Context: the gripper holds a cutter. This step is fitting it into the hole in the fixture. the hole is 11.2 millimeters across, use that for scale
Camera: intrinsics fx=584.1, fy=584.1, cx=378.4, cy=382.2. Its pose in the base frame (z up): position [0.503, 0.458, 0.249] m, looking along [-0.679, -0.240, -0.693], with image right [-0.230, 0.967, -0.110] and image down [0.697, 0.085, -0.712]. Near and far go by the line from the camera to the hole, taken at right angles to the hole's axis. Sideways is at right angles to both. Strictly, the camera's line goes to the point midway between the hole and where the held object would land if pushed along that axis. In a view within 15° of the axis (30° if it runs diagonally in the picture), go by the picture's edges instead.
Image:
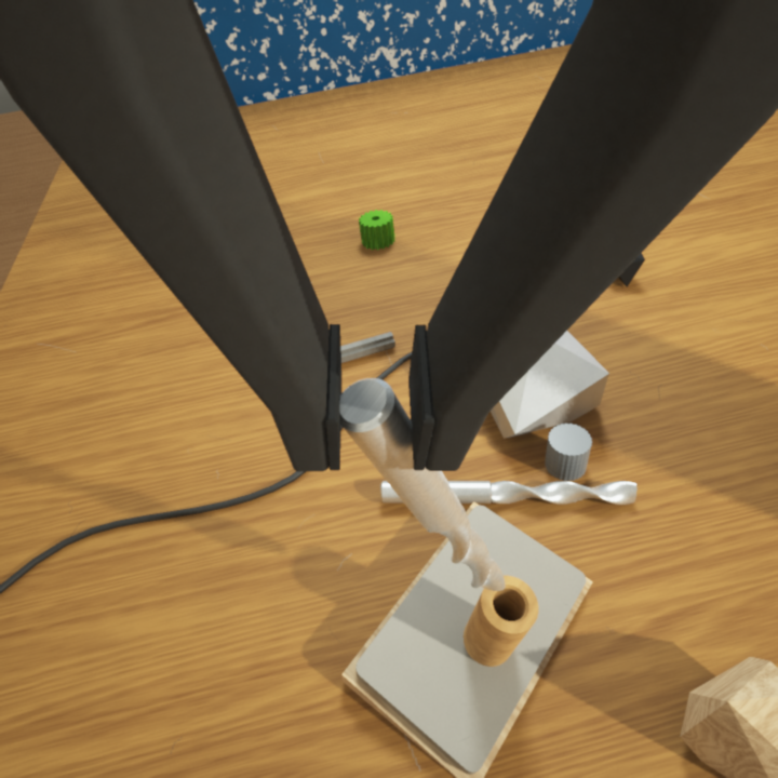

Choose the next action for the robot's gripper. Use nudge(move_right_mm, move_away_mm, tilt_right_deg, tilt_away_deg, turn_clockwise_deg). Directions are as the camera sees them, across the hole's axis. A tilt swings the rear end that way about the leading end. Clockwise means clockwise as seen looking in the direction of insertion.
nudge(9.0, 0.1, 14, 16, 0)
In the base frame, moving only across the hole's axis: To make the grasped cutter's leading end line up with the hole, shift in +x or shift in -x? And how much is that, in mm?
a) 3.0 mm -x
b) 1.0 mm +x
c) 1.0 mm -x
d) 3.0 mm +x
d
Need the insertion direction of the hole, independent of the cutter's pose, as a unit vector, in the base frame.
[-0.08, -0.16, -0.98]
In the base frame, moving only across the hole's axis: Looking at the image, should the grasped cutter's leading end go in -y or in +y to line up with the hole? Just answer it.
+y
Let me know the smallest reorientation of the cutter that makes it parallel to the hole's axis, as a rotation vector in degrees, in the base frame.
[-19, -10, 3]
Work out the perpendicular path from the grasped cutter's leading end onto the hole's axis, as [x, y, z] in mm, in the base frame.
[3.0, 8.3, -1.6]
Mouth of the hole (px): [509, 603]
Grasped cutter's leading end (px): [489, 582]
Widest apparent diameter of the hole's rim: 36 px
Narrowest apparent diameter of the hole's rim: 30 px
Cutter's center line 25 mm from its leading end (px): [474, 560]
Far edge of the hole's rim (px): [516, 590]
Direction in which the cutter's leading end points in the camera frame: [0.33, 0.53, 0.78]
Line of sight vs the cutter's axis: 17.1 deg
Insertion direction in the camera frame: [-0.03, 0.63, 0.77]
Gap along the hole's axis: 6.3 mm
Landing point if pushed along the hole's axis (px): [486, 589]
